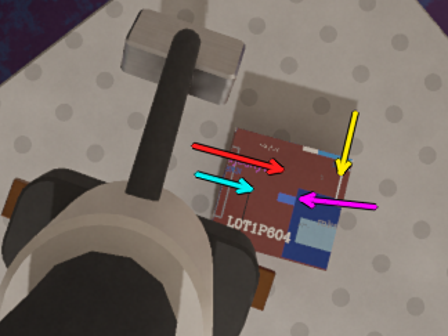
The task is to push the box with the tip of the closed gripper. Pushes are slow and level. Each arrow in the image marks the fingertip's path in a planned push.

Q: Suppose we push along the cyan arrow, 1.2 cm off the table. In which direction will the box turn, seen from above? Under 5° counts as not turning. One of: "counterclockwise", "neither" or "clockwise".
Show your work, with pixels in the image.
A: The push goes from (197, 174) to (250, 188).
In the image, it goes mostly right.
The center of mass is at (279, 196).
The push's line passes through the center of mass.
Pushing right, through the center of mass, slides it with almost no turn.
Answer: neither
